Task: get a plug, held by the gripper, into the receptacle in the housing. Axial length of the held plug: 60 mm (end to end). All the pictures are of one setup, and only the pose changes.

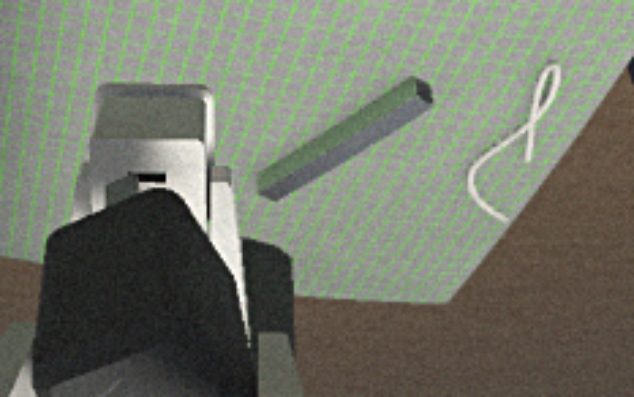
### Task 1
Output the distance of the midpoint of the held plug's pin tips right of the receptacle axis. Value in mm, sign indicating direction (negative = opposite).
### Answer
-1.7

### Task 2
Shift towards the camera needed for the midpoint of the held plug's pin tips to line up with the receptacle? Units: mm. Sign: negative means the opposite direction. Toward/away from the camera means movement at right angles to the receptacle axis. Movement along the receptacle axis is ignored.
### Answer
0.0
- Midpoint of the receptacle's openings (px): (148, 206)
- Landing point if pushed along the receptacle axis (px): (138, 205)
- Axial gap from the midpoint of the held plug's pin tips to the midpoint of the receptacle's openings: 0.7 mm

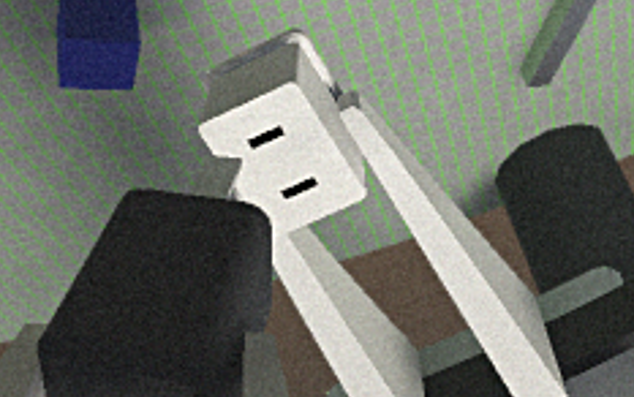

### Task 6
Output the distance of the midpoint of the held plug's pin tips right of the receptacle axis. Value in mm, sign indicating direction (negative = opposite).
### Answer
-9.7

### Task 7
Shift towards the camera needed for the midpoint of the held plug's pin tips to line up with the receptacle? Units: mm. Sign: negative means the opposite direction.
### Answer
2.4
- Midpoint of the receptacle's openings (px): (282, 163)
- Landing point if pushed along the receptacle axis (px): (229, 168)
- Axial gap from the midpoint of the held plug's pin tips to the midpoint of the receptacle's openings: 7.2 mm

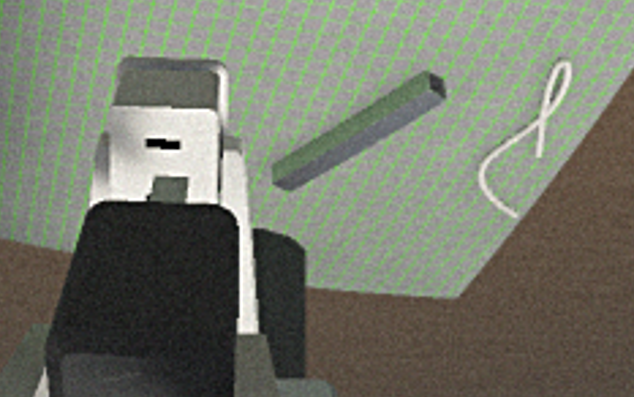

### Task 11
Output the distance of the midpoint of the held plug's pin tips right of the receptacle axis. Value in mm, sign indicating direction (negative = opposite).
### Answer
2.8
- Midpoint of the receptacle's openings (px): (163, 172)
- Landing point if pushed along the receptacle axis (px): (177, 173)
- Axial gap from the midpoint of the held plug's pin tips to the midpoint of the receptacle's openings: 14.2 mm

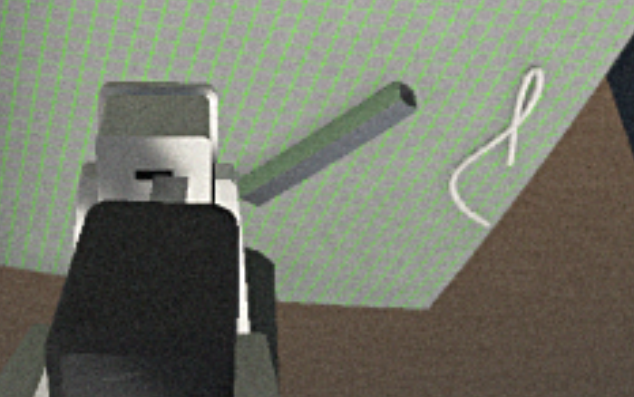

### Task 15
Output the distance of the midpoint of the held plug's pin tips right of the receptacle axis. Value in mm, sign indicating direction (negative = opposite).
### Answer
3.3

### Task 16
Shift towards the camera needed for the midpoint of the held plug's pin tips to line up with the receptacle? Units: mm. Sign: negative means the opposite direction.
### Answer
0.2
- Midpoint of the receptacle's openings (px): (154, 204)
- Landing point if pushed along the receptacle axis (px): (172, 207)
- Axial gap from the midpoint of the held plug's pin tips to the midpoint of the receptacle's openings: 0.3 mm

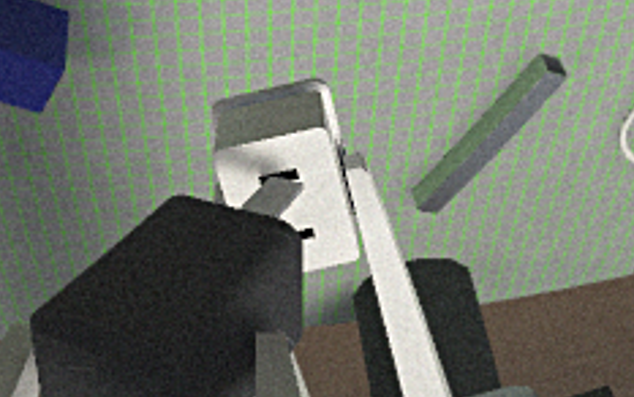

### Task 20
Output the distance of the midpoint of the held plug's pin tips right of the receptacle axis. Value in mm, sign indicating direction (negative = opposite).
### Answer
0.1

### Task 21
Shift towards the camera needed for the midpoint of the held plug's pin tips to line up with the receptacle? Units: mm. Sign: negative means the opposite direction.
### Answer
-0.2
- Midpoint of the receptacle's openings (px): (287, 207)
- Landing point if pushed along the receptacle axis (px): (287, 206)
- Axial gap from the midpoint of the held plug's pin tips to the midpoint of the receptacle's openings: 2.0 mm

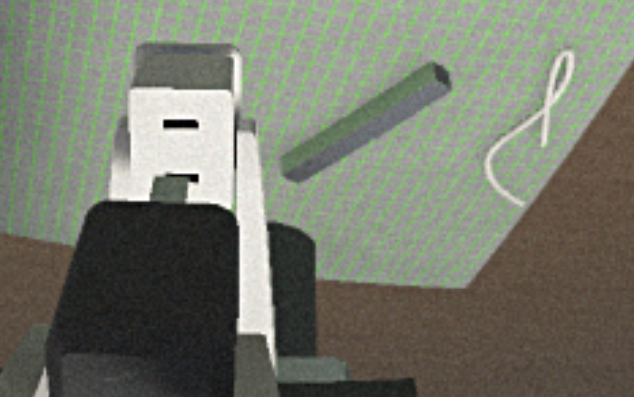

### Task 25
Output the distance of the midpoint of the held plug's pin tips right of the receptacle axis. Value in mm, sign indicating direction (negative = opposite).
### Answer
0.0

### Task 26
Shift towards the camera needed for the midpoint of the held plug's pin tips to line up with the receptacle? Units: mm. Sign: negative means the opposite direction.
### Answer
0.0
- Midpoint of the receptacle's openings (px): (181, 151)
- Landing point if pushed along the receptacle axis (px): (181, 151)
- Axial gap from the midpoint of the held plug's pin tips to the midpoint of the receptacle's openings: 24.1 mm

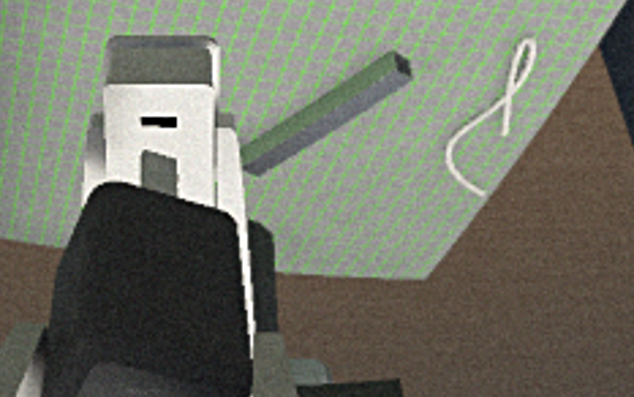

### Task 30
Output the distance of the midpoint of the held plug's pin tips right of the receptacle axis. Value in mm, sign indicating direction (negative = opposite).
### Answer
-1.9

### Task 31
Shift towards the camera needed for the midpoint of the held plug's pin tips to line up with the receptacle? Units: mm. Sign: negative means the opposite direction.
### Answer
0.0
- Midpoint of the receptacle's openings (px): (159, 150)
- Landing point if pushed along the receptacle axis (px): (149, 149)
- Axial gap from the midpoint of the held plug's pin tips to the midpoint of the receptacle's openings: 13.3 mm
